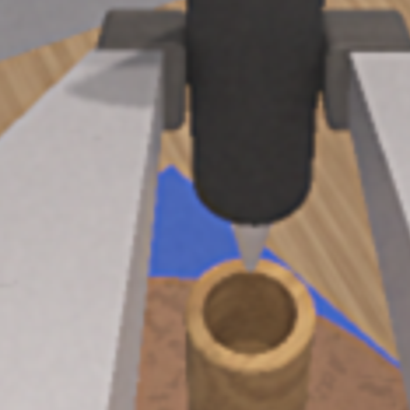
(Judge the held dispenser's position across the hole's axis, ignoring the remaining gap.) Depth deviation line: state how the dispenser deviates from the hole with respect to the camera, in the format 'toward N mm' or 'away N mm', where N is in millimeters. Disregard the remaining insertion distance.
away 1.2 mm
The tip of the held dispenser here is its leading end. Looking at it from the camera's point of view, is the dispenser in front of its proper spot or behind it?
behind
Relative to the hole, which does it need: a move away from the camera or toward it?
toward
